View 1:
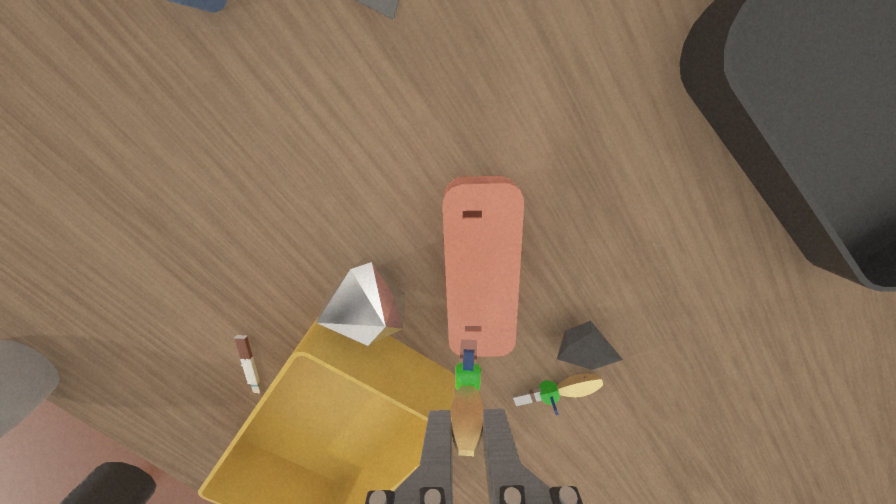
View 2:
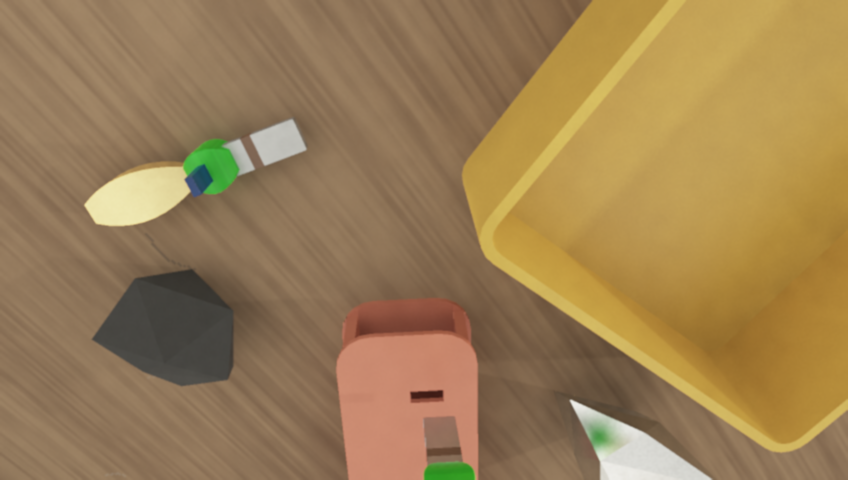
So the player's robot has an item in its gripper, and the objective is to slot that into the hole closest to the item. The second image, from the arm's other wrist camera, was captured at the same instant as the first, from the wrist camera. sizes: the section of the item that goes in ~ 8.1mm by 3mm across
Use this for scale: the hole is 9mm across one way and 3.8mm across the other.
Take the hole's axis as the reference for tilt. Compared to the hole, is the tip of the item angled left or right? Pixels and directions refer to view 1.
Right.
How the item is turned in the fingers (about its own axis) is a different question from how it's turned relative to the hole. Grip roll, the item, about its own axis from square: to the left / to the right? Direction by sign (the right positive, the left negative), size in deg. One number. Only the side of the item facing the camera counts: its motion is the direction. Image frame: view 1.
2
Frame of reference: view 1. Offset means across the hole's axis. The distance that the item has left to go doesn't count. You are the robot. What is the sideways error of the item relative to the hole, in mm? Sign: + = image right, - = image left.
-2.7 mm
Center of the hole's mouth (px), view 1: (473, 328)
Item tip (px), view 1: (468, 341)
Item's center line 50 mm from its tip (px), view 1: (466, 432)
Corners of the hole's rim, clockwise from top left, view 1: (464, 326), (481, 325), (481, 331), (465, 331)
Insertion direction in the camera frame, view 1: [0.04, -0.40, 0.91]
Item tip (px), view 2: (439, 421)
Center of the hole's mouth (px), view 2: (426, 396)
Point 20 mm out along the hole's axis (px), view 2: (429, 449)
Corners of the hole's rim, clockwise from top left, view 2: (409, 391), (443, 389), (443, 401), (410, 403)
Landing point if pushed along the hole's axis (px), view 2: (436, 395)
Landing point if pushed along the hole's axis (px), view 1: (468, 329)
